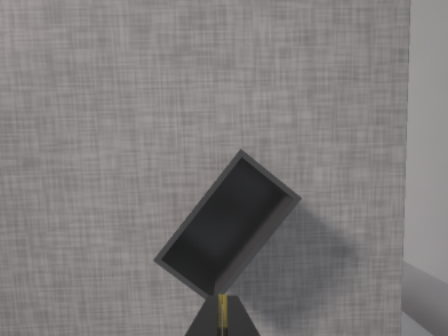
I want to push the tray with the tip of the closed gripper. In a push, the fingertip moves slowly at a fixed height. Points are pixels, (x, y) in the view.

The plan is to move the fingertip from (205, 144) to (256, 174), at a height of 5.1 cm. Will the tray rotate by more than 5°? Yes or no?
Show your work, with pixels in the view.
In the view, it goes mostly right.
The center of mass is at (226, 222). Projected to the push's height, it's at (227, 228).
The push's line passes above the center of mass.
Pushing right, above the center of mass, turns it clockwise.
Answer: Yes
